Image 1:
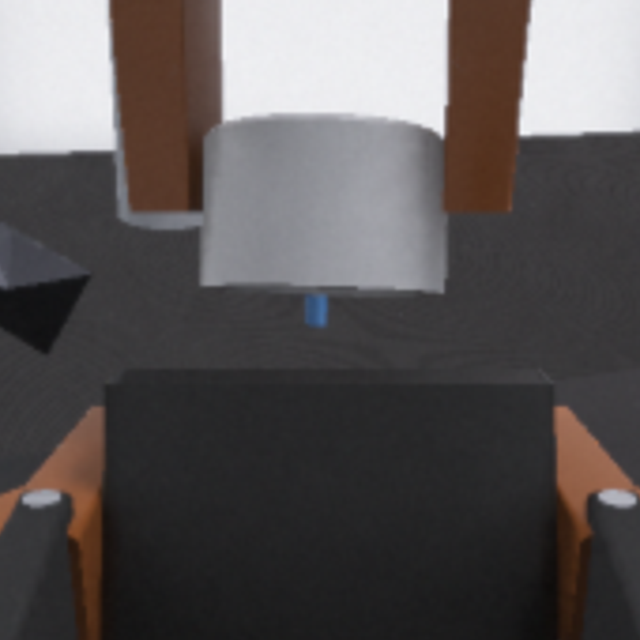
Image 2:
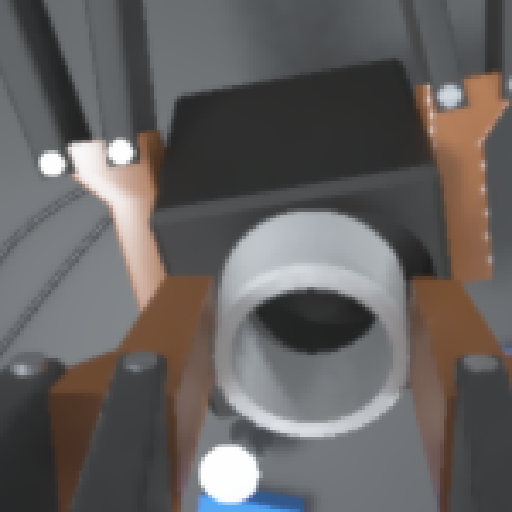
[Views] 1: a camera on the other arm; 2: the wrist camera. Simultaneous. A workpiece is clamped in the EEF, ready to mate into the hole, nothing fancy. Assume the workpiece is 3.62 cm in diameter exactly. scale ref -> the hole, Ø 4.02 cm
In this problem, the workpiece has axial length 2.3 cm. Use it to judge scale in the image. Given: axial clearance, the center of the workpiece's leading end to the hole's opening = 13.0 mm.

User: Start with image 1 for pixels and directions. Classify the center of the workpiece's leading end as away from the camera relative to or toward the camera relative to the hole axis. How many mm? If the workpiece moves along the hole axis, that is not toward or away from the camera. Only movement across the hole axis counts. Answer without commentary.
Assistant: 10.1 mm toward
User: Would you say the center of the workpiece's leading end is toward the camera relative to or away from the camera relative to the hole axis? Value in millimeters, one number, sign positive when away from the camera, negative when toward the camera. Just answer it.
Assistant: -10.1
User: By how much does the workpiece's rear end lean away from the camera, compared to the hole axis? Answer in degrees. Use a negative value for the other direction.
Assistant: -8
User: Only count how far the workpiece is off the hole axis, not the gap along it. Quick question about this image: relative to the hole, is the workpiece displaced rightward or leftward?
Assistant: It's displaced rightward.
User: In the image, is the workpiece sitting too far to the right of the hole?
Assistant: Yes
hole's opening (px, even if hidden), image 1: (286, 382)
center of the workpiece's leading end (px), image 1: (323, 291)
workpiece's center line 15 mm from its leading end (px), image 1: (325, 190)
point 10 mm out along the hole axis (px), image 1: (287, 320)
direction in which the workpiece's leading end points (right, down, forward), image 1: [-0.03, 1.00, 0.06]
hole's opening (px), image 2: (344, 289)
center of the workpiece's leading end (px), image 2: (312, 294)
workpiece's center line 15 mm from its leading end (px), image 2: (312, 335)
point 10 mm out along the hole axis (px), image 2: (348, 318)
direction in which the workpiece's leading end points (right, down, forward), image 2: [-0.01, -0.45, 0.89]
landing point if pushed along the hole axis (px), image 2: (310, 257)
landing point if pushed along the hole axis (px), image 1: (323, 377)
